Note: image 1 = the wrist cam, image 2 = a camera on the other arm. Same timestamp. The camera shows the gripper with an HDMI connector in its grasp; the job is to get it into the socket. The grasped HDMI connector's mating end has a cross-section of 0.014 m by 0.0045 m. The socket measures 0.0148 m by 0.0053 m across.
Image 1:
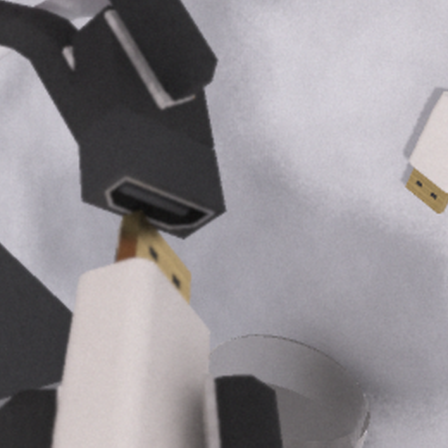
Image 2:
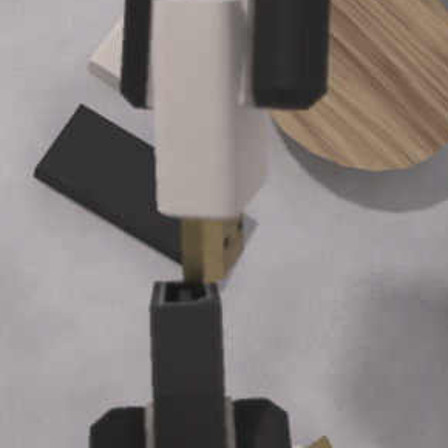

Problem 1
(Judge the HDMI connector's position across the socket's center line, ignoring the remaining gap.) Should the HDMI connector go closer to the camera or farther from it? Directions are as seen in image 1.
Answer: Closer

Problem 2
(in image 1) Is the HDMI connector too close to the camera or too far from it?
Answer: Too far

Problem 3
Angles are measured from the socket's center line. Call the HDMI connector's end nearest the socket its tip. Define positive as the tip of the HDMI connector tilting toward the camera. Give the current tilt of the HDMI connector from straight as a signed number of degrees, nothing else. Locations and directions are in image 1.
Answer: -9

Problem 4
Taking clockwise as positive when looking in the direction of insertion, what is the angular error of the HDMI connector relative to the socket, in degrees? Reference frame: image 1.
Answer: 20°

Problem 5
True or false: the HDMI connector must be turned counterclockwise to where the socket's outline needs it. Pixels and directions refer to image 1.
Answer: True

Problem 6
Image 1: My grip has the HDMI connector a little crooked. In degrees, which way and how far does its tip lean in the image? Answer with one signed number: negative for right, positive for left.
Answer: -10°

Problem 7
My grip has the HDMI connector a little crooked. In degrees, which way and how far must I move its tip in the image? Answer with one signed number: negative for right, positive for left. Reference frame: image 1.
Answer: 10°

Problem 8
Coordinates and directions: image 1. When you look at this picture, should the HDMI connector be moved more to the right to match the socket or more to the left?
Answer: right
